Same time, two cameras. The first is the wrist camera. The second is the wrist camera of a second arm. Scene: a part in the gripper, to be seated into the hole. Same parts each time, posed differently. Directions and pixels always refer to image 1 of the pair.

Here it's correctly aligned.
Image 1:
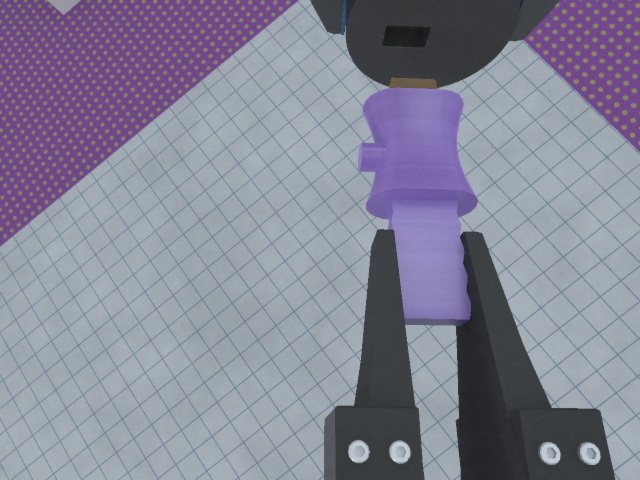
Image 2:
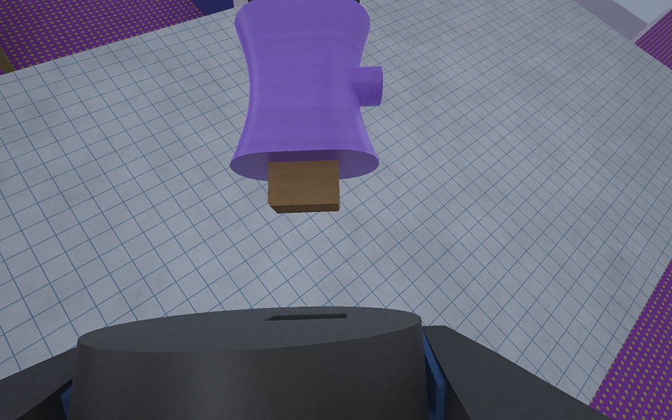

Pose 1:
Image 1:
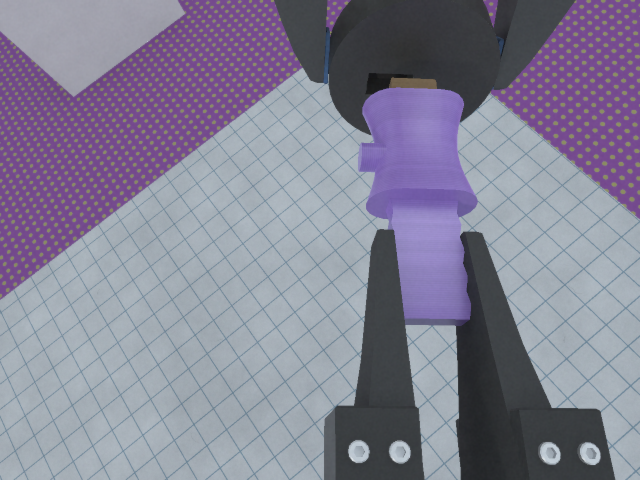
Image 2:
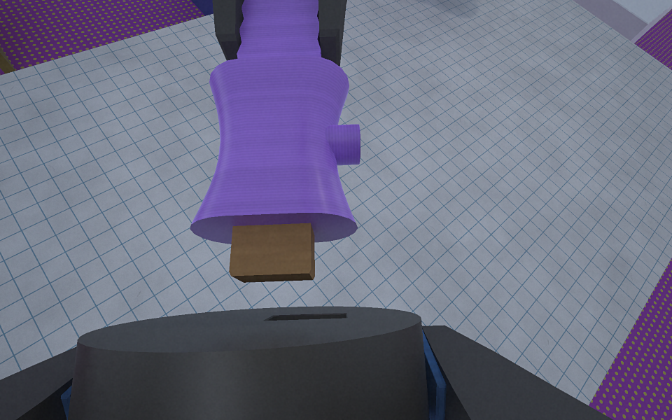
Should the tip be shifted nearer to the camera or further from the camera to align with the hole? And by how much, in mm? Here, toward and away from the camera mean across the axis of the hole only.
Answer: Further, 4.0 mm
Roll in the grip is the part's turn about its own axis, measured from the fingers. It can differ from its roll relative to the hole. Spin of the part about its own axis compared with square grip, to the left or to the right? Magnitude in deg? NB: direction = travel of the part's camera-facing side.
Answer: 0°
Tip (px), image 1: (410, 86)
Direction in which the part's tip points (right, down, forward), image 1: [0.01, -0.91, 0.40]

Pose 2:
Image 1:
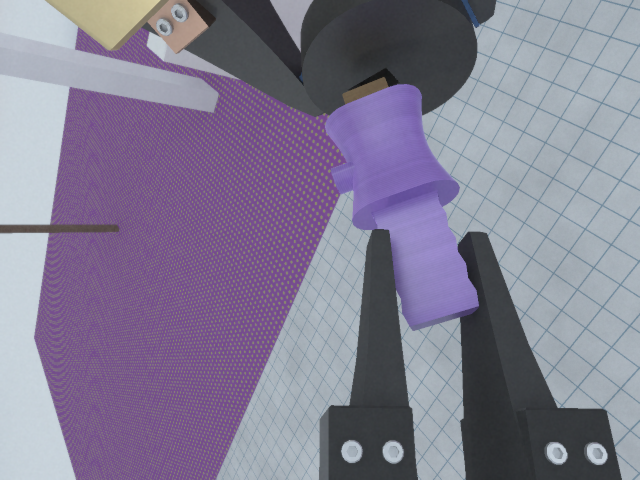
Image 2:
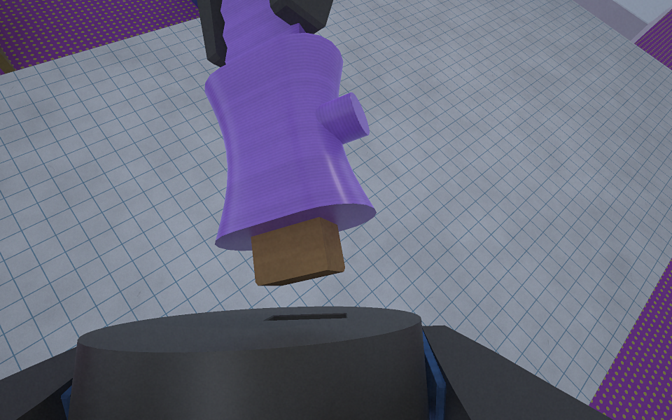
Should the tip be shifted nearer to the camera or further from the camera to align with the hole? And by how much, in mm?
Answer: Further, 6.1 mm
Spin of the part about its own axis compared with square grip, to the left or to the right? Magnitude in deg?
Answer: Left, 20°
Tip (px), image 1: (365, 92)
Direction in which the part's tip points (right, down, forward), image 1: [-0.22, -0.88, 0.42]

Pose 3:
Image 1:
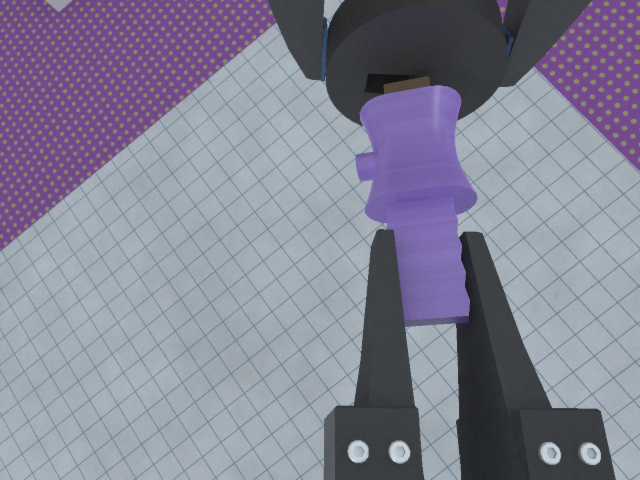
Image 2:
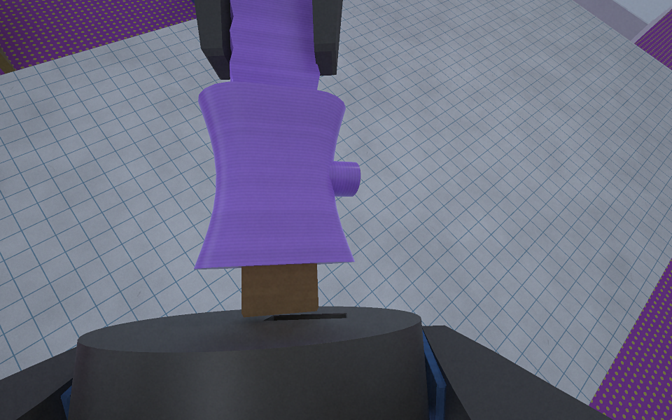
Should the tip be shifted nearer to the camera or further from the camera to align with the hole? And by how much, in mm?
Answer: Nearer, 1.7 mm
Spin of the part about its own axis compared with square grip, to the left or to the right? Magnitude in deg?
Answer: Left, 17°
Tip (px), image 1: (407, 88)
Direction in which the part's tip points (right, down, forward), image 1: [-0.01, -0.91, 0.42]

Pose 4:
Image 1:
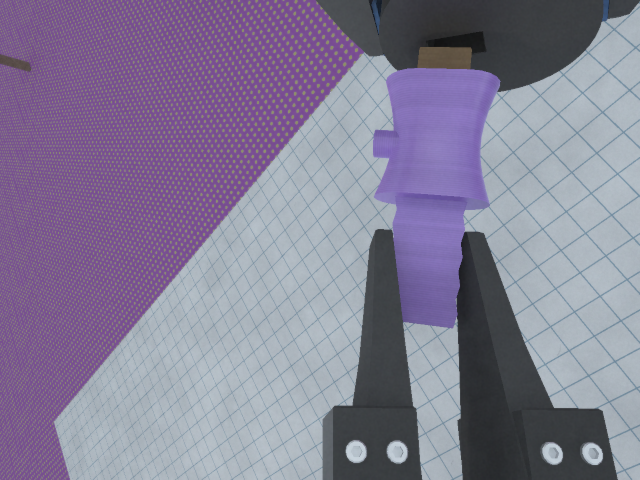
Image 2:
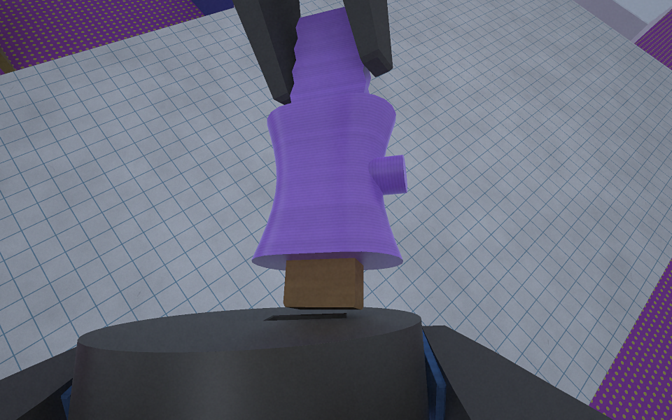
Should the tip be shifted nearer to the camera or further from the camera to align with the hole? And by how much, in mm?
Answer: Nearer, 1.3 mm
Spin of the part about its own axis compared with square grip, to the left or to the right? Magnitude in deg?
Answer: Left, 13°
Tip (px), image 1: (444, 54)
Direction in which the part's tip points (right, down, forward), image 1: [0.12, -0.99, 0.09]
